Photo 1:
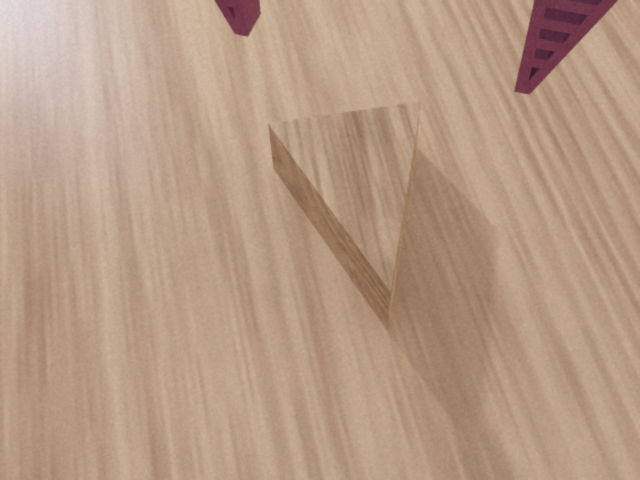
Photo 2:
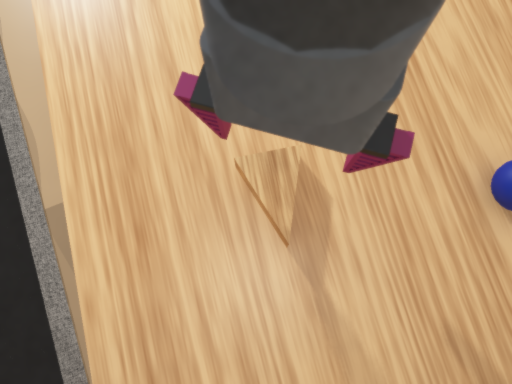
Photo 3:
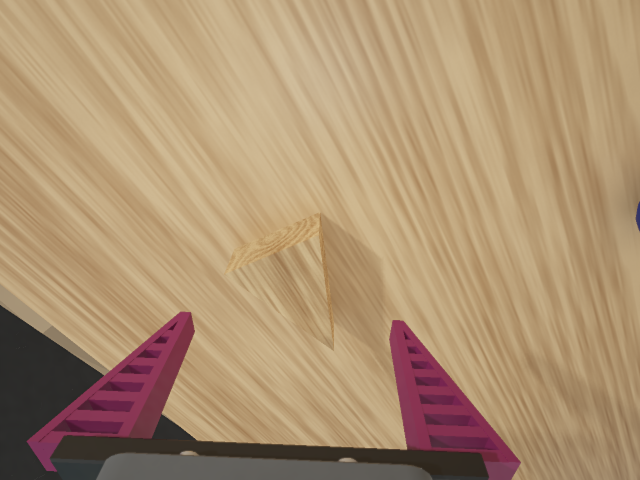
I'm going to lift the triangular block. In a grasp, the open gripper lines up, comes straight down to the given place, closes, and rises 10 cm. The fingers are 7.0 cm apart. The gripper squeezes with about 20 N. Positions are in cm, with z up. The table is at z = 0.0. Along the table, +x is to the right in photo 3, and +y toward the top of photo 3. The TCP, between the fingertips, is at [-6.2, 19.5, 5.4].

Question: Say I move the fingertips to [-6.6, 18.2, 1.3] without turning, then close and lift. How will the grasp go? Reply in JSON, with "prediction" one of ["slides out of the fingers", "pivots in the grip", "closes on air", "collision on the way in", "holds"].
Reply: {"prediction": "holds"}

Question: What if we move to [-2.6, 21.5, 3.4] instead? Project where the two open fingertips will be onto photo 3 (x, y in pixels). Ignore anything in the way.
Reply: [297, 245] and [487, 252]
